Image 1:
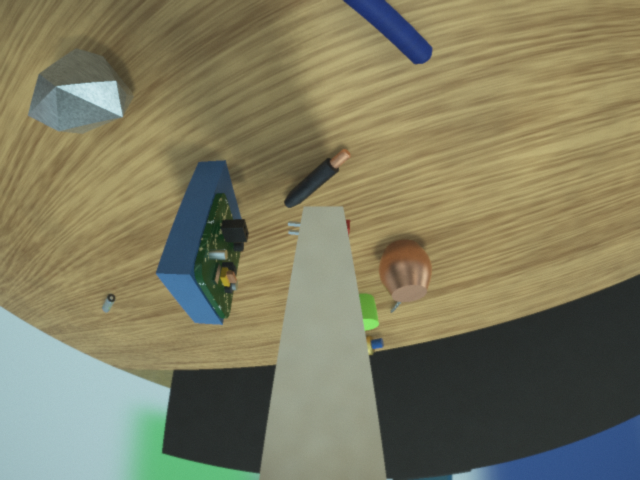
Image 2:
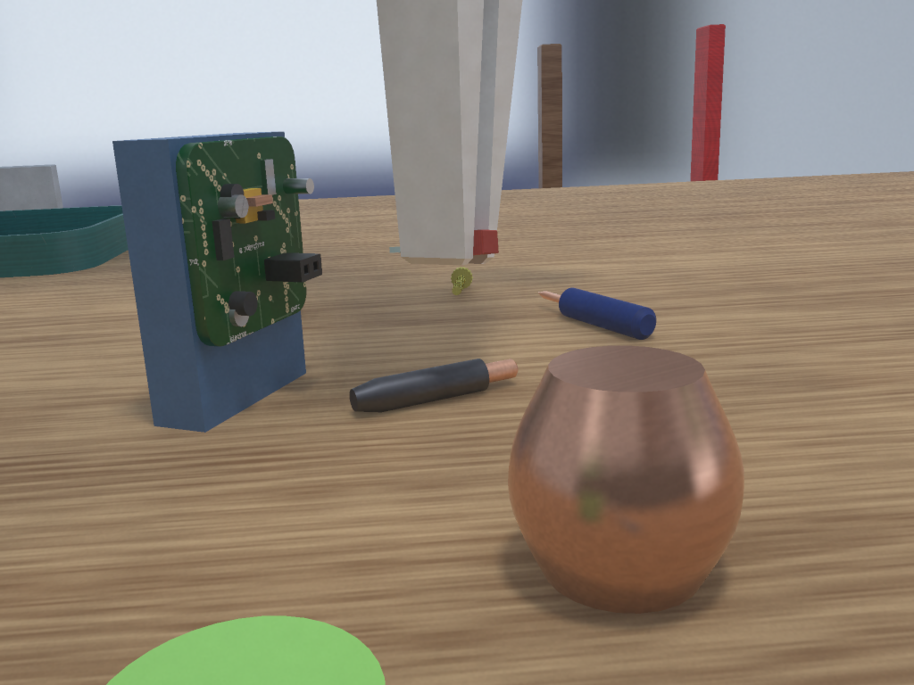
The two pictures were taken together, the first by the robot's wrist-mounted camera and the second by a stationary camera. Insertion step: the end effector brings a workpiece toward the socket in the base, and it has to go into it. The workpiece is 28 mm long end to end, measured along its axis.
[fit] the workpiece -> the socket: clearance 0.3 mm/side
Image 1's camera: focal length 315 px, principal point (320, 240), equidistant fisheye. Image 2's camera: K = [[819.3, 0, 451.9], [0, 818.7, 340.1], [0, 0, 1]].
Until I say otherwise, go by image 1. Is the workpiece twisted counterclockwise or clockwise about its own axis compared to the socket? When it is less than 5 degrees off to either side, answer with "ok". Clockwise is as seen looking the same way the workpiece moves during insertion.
clockwise

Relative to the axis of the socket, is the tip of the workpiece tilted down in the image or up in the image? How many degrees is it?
6 degrees up

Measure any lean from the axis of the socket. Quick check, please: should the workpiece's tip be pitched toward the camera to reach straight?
Yes

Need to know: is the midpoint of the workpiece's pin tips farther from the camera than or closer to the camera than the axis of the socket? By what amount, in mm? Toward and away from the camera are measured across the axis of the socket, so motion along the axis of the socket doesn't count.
8.2 mm closer

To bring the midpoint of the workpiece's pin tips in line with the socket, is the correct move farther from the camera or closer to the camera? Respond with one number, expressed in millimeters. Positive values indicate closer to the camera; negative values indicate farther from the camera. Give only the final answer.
-8.2
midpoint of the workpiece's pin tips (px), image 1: (288, 227)
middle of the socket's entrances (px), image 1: (245, 230)
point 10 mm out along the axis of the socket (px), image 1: (265, 230)
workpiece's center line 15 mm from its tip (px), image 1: (321, 230)
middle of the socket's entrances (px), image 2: (311, 267)
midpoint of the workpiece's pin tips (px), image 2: (395, 250)
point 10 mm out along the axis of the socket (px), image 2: (344, 268)
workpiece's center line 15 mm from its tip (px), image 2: (445, 245)
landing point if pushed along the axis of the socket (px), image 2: (323, 248)
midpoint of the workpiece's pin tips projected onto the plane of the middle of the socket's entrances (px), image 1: (241, 227)

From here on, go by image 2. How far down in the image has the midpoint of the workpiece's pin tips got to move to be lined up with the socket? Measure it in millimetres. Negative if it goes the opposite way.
+5.5

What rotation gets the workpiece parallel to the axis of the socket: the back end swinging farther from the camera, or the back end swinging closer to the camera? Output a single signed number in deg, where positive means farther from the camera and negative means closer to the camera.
+3

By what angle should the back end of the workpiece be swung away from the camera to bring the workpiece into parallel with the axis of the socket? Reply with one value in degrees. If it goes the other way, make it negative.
+3
